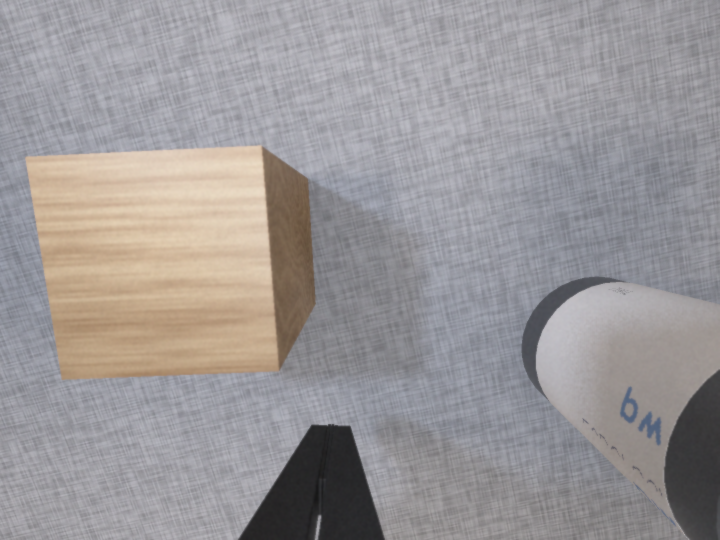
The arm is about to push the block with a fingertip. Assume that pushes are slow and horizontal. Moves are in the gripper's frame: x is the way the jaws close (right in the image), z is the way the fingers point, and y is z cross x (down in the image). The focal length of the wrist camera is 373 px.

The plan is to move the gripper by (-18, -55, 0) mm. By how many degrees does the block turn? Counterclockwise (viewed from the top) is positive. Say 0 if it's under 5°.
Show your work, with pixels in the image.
The push goes from (330, 438) to (282, 293).
In the image, it goes mostly up.
The center of mass is at (216, 253).
The push's line passes right of the center of mass.
Pushing up, right of the center of mass, turns it counterclockwise.
Answer: 10

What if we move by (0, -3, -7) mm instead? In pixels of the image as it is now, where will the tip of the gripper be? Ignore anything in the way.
(329, 441)

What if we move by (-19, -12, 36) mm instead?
(297, 367)

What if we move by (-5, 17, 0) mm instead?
(316, 480)

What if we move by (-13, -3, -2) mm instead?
(296, 433)

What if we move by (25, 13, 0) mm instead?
(397, 471)

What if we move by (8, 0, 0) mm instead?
(353, 439)

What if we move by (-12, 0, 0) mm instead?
(298, 437)
